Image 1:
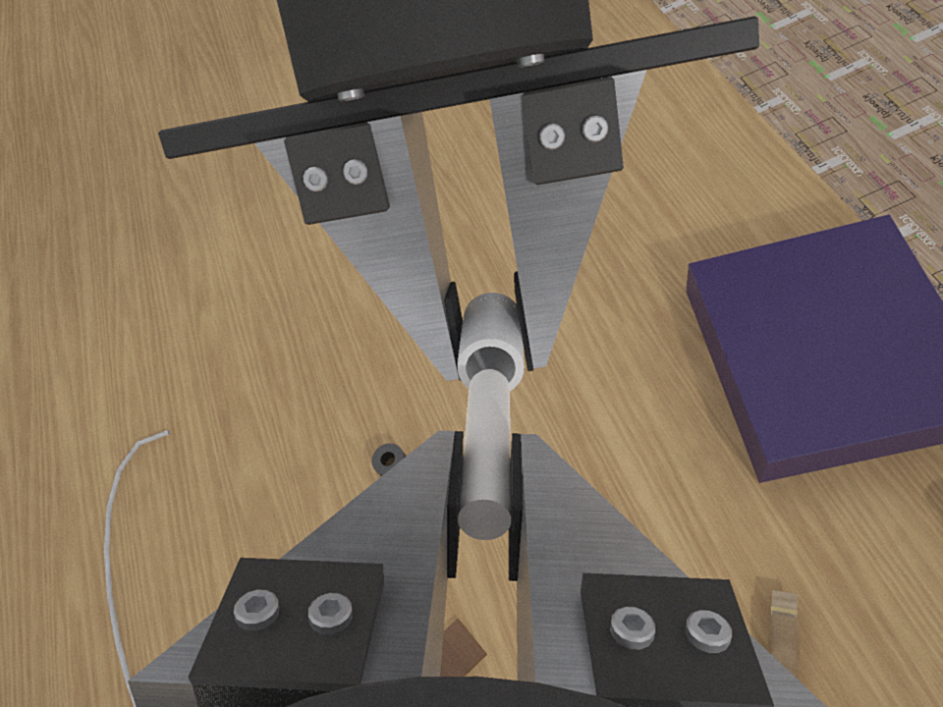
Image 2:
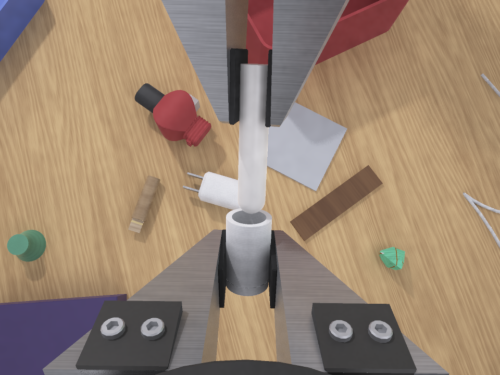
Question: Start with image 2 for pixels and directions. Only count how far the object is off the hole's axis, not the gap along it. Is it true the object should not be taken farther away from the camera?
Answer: Yes
